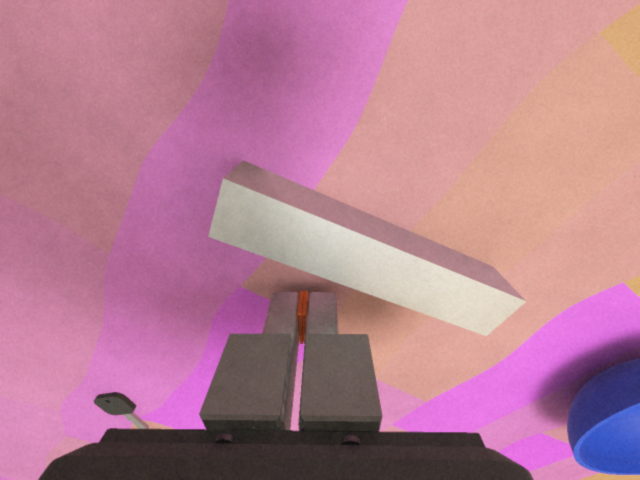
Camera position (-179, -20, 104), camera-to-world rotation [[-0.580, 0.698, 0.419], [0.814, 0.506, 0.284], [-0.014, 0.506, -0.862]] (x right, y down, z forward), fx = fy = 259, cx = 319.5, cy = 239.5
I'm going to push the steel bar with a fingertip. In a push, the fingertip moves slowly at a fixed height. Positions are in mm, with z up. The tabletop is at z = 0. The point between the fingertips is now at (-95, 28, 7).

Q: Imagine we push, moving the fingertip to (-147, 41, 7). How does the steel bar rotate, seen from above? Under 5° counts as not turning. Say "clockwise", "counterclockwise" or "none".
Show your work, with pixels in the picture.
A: The push goes from (304, 305) to (394, 248).
In the picture, it goes mostly right.
The center of mass is at (373, 254). Projected to the push's height, it's at (371, 247).
The push's line passes below the center of mass.
Pushing right, below the center of mass, turns it counterclockwise.
Answer: counterclockwise

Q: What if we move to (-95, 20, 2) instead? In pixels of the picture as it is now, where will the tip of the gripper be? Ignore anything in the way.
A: (293, 292)

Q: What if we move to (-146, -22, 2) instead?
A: (272, 164)

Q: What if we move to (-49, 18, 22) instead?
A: (237, 369)

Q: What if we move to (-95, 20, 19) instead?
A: (288, 316)

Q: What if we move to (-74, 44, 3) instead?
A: (307, 334)
